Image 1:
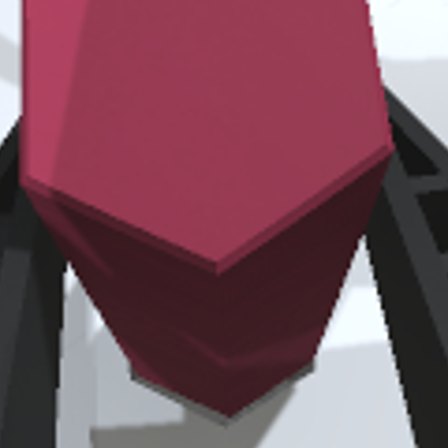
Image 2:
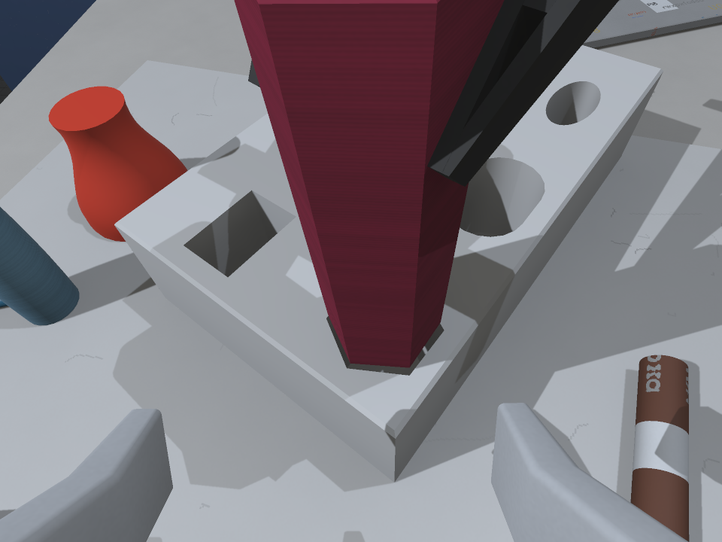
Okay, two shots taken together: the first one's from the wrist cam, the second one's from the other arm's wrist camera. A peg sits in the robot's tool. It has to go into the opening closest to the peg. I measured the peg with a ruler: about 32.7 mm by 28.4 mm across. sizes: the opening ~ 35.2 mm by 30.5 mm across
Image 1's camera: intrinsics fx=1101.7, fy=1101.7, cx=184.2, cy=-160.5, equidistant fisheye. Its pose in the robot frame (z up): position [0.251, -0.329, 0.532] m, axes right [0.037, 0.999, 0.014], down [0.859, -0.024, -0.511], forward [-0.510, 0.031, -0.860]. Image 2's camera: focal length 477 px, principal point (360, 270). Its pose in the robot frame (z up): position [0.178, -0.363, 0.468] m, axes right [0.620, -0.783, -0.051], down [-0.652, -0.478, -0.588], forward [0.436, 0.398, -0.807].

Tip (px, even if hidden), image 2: (383, 319)
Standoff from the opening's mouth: 3 mm
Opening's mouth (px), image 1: (220, 324)
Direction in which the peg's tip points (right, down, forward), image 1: [0.05, 0.59, 0.81]
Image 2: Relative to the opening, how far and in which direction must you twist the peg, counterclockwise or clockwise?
Twist it 2.3° clockwise.
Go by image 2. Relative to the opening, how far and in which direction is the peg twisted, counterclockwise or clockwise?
It's twisted 2.3° counterclockwise.
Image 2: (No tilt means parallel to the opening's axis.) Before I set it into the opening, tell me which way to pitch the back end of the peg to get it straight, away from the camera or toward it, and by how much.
Away from the camera by 6.4°
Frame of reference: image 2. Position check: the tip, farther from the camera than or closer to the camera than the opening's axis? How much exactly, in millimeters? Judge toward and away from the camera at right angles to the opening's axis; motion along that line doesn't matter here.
0 mm
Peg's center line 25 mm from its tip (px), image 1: (218, 289)
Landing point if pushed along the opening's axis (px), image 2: (383, 324)
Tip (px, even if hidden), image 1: (221, 321)
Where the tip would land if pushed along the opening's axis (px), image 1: (220, 323)
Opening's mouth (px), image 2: (384, 324)
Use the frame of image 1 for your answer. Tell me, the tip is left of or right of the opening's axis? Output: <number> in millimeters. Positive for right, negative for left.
0
